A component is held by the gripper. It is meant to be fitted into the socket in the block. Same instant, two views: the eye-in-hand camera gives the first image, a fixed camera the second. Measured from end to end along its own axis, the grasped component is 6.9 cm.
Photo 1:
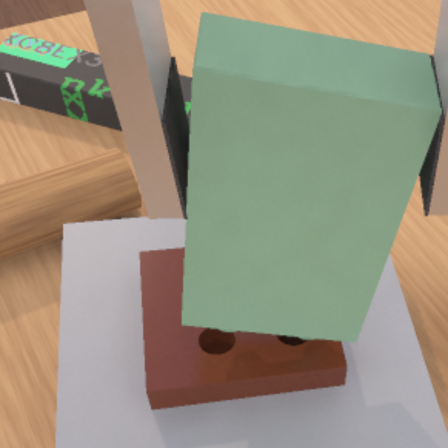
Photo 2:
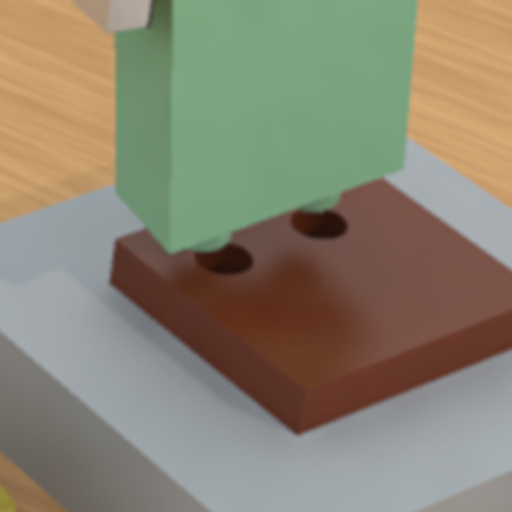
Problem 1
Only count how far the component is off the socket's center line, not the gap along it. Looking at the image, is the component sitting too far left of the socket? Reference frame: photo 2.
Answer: Yes
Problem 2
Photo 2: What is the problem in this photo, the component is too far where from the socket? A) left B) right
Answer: A
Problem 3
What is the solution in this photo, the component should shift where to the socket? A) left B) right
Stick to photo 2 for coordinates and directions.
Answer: B
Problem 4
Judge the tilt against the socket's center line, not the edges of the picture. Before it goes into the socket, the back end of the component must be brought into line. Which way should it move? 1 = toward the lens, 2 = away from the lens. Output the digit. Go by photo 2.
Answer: 2
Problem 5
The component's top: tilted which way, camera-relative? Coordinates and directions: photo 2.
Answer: Toward the camera.
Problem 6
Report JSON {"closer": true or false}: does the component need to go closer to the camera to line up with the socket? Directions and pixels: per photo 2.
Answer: {"closer": false}
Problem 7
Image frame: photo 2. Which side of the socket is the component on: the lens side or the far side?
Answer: the lens side
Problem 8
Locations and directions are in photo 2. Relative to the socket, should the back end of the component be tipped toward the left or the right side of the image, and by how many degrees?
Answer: Toward the right side, 6.0 degrees
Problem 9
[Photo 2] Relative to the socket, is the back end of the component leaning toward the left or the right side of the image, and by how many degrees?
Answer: Toward the left side, 6.0 degrees
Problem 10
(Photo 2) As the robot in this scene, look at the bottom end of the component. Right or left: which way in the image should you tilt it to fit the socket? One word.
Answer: left
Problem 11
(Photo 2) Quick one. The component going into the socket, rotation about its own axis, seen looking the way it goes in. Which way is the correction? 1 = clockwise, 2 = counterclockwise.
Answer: 2
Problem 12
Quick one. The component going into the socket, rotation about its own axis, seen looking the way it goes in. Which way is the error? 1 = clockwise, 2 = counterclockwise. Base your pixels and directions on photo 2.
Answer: 1
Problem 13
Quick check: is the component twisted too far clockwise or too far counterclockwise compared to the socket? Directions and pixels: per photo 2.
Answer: clockwise
